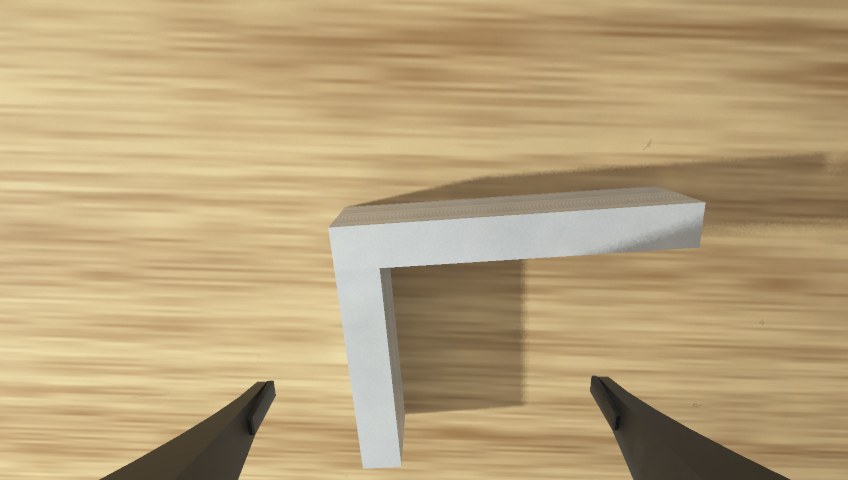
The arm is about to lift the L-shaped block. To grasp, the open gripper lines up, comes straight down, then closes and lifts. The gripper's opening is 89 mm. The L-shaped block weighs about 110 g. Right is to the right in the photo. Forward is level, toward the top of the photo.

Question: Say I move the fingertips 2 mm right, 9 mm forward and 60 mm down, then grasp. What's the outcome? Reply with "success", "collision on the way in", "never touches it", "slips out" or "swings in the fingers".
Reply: success
